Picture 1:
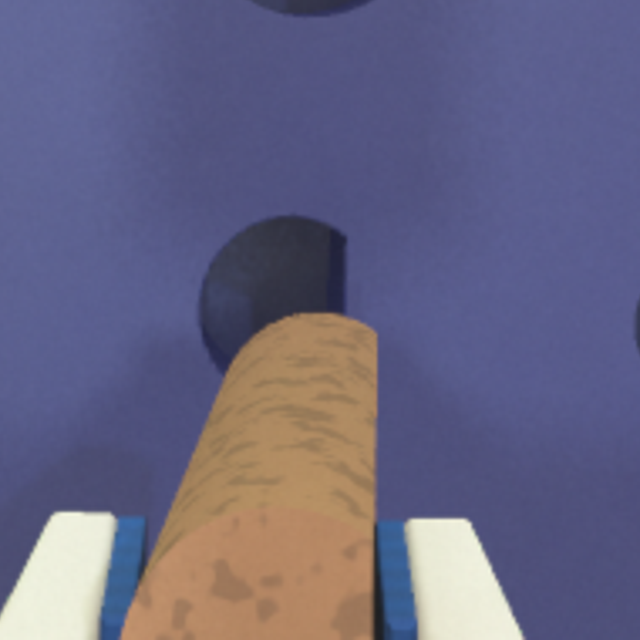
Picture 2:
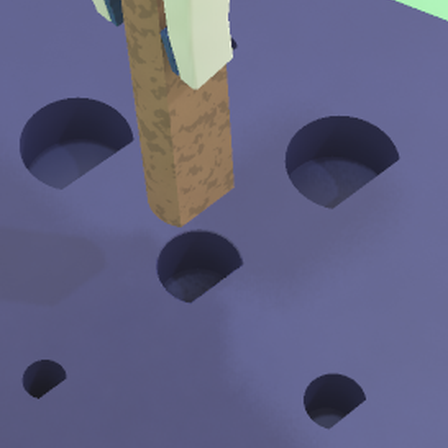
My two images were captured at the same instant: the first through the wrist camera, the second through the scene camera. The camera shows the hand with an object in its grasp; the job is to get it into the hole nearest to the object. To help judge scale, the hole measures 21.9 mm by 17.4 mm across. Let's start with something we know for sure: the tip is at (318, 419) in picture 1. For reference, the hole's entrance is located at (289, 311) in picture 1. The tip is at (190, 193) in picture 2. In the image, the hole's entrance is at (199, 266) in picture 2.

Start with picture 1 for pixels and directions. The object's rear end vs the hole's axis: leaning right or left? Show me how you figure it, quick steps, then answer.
Tip at (318, 419)
50 mm back along its center line: (295, 569)
If it were straight, that would be at (382, 579)
The difference has a component of 86.8 px left
At about 13.27 px/mm, that's 86.8 / 13.27 = 6.5 mm
Its rear end leans asin(6.5 / 50) = 7° that way, so its tip points right
Answer: Left

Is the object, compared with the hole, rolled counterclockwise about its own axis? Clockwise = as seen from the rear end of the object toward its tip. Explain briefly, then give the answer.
Across its tip, its midline runs from (238, 416) to (398, 421)
Matched to the hole, that would run from (239, 414) to (398, 424)
So it's rolled about 2° counterclockwise
Answer: Yes

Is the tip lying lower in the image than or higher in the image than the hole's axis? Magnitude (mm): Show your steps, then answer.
Tip at (318, 419), hole at (289, 311)
Gap along the axis ≈ 37.6 mm
Pushed straight in, it lands at (288, 344)
Its miss has a component of 33.6 px down in the image
Scale that way ≈ 8.67 px/mm
Offset = 33.6 / 8.67 = 3.9 mm
Answer: 3.9 mm lower
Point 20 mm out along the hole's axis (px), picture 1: (304, 344)
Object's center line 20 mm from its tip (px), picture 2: (185, 137)
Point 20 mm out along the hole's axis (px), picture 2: (201, 224)
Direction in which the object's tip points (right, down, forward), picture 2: [0.08, 0.59, 0.80]
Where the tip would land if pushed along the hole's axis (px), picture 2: (188, 274)
